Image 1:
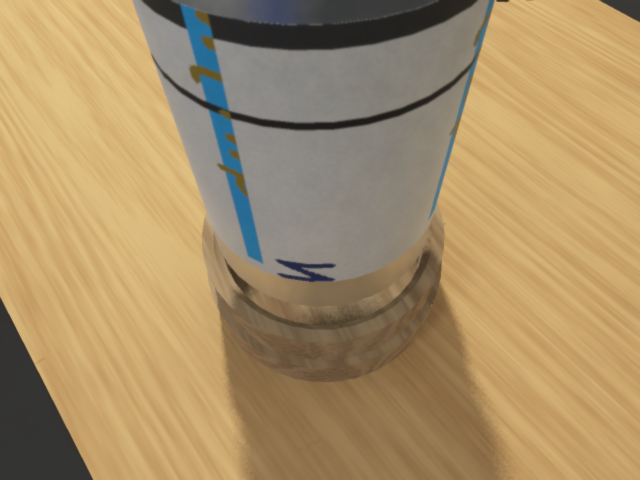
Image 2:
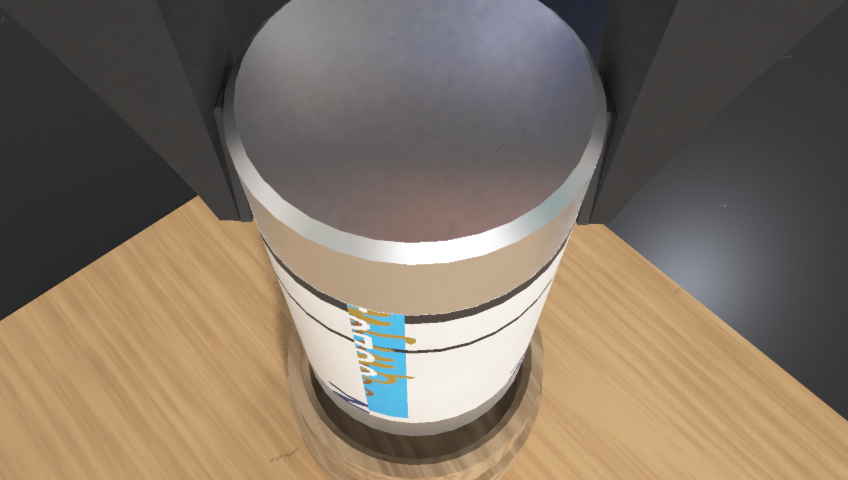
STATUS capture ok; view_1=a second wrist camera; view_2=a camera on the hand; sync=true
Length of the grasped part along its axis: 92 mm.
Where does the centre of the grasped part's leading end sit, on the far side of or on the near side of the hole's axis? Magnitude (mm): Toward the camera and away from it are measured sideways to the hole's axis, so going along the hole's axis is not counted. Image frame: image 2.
Far side, 2 mm
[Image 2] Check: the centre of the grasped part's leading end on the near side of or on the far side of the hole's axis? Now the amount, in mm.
Far side, 2 mm
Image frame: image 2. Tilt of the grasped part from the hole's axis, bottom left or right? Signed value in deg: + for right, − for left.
0
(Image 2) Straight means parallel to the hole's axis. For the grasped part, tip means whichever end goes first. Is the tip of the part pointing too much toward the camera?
No
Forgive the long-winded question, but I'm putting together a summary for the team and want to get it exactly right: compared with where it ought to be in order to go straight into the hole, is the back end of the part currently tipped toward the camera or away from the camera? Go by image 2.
Toward
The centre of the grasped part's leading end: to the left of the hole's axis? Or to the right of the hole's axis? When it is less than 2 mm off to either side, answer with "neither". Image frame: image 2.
neither
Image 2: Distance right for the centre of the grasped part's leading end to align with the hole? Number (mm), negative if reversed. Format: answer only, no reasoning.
0
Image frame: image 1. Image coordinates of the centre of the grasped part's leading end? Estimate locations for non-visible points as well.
(321, 213)
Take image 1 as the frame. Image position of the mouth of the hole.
(322, 225)
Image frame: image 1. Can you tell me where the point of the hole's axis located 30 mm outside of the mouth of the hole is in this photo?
(319, 156)
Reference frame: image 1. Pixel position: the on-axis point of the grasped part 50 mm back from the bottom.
(316, 50)
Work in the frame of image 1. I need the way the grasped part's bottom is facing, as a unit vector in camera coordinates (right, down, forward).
[0.02, 0.55, 0.83]
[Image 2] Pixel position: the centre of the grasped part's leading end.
(416, 328)
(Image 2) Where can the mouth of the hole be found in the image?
(416, 347)
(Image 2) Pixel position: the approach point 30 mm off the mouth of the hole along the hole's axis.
(416, 295)
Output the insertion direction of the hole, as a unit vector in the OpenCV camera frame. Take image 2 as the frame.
[-0.02, 0.53, 0.85]
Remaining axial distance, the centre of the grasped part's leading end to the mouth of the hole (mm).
9 mm
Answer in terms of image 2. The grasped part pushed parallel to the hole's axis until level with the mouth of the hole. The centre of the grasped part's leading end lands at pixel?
(415, 342)
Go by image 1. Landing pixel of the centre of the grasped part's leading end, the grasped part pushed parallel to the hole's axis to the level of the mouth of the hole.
(322, 230)
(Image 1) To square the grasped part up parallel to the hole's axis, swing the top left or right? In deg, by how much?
Left, 1°
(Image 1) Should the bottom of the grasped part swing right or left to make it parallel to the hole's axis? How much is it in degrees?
Right, 1°
